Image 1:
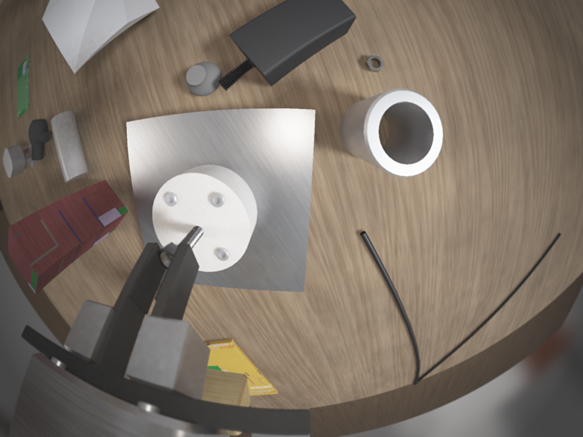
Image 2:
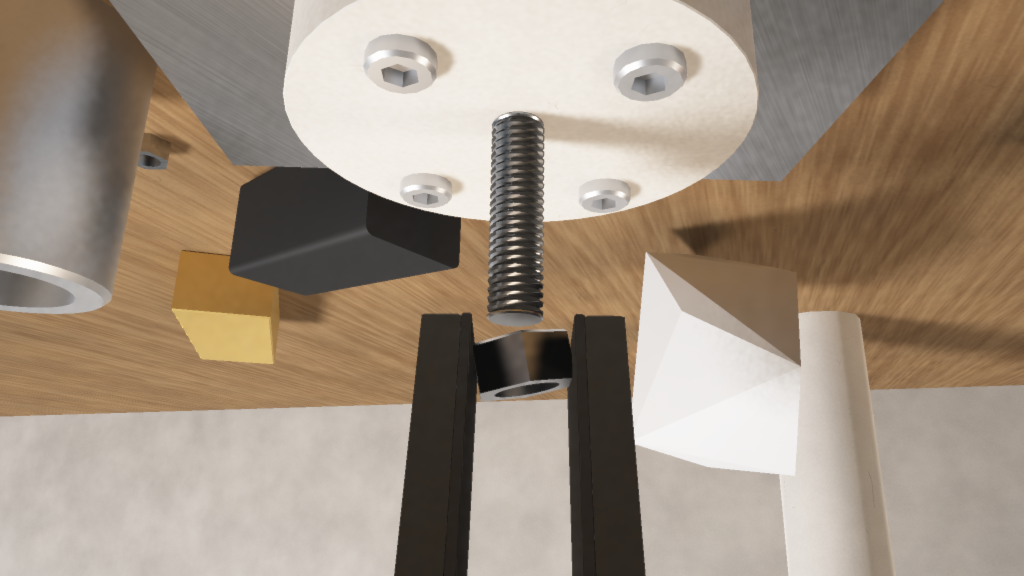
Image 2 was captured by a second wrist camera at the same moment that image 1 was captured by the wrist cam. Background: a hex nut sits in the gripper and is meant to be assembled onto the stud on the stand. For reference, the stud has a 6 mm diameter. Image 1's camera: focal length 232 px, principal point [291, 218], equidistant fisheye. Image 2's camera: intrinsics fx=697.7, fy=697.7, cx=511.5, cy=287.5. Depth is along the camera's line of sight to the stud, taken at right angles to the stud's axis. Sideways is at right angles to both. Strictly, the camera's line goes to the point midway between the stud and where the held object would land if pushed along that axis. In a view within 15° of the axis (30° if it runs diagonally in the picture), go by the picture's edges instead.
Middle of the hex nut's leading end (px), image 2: [518, 341]
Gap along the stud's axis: 2 mm
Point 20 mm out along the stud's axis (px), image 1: [155, 284]
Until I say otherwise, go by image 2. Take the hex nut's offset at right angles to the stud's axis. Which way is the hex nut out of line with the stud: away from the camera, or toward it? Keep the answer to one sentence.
It is out of line away from the camera.
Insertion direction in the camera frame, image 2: [0.02, -0.95, 0.30]
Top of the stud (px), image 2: [515, 319]
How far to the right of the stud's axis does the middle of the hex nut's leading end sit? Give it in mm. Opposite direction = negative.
0
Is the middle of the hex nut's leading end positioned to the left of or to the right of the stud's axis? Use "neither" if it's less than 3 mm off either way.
neither
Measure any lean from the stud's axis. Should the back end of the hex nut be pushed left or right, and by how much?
Left, 11°
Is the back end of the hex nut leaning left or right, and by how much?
Right, 11°
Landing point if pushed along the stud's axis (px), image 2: [518, 323]
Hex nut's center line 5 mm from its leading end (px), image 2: [526, 389]
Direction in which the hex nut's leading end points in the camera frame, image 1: [0.20, -0.36, 0.91]
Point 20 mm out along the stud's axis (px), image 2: [511, 525]
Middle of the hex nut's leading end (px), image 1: [174, 253]
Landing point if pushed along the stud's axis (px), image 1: [176, 251]
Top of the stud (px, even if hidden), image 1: [178, 254]
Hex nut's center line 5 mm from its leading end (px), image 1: [167, 260]
